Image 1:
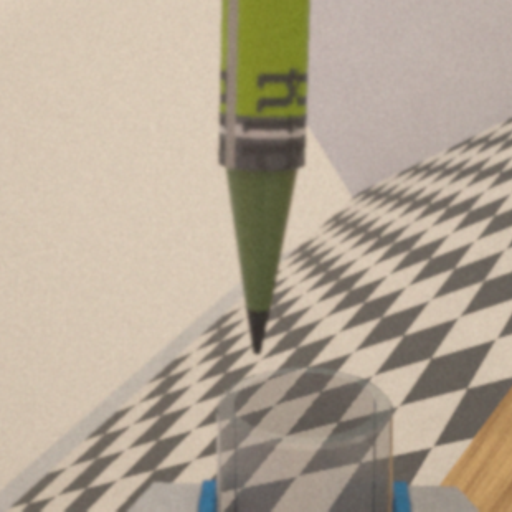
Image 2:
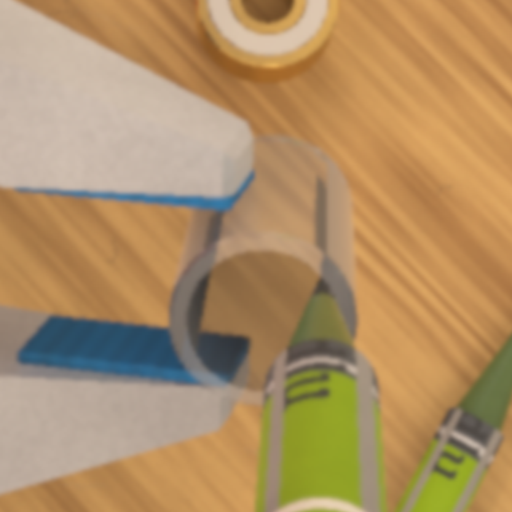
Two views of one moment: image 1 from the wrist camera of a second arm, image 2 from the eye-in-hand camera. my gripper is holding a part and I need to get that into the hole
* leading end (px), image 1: (257, 353)
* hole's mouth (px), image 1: (304, 402)
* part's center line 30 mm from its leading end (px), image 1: (263, 98)
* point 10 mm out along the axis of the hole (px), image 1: (305, 314)
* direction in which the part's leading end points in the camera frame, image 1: [-0.03, 0.99, 0.11]
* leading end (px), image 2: (322, 284)
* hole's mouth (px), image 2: (262, 321)
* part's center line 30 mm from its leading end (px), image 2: (321, 433)
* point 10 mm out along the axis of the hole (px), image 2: (258, 363)
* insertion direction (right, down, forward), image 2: [0.00, -0.28, 0.96]
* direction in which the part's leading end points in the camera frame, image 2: [0.00, -0.30, 0.95]
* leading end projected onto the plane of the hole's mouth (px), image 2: (322, 272)
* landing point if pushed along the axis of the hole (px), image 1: (257, 378)
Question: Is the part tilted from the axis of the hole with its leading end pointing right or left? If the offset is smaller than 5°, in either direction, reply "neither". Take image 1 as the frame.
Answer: neither
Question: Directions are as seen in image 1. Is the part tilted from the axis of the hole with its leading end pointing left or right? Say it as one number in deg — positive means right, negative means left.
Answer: -1.6
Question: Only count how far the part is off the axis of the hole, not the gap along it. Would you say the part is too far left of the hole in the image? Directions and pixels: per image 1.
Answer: Yes
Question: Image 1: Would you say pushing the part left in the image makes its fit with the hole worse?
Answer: Yes
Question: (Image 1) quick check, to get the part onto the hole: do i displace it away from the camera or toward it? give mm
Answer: toward the camera, 6.1 mm
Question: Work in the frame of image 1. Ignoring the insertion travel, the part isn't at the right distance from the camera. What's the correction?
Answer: Bring it closer to the camera.
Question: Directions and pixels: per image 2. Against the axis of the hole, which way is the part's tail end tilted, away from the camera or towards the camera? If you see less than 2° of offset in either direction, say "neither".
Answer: neither
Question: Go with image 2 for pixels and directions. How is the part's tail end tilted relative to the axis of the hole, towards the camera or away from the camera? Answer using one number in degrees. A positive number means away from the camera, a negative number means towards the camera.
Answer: 1.5
